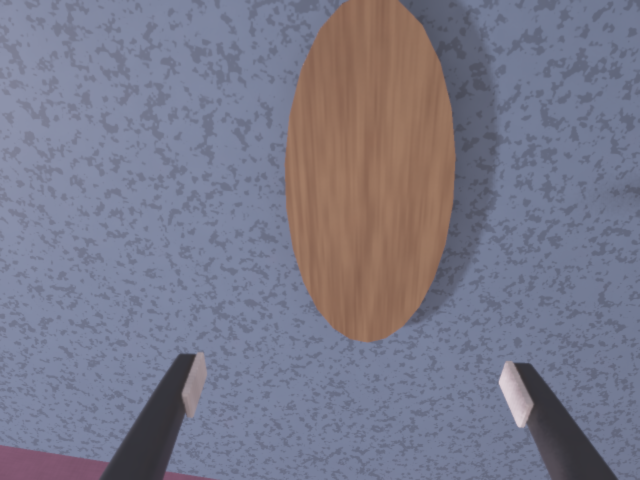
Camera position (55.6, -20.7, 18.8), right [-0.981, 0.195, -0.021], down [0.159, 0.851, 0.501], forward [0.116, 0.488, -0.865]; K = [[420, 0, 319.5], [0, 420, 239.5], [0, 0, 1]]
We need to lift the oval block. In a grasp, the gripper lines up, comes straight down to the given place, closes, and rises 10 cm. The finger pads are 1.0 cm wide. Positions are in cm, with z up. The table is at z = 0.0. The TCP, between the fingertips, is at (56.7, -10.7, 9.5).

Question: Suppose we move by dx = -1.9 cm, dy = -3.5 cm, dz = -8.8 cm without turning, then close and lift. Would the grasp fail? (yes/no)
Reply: no

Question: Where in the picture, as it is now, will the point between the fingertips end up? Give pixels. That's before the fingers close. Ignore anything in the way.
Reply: (374, 156)

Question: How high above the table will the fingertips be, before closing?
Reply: 0.6 cm

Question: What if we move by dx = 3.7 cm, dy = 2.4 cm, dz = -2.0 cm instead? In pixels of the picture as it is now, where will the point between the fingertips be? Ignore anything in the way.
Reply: (265, 382)

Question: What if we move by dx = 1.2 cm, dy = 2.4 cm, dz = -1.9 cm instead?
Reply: (330, 375)
